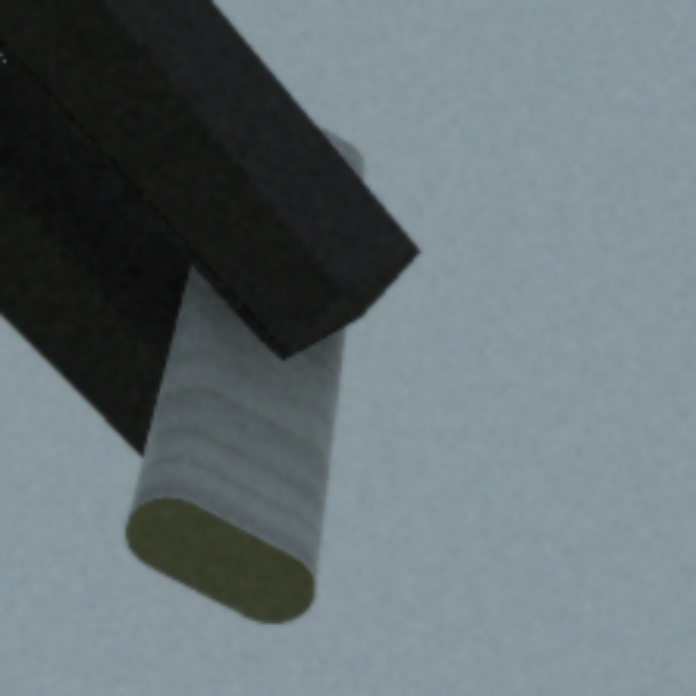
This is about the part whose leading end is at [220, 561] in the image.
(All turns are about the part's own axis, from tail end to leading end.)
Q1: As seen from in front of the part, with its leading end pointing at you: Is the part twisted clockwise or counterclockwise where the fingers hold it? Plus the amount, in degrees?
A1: counterclockwise, 4 degrees

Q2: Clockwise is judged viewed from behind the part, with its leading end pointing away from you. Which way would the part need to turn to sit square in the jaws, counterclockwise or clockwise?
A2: counterclockwise
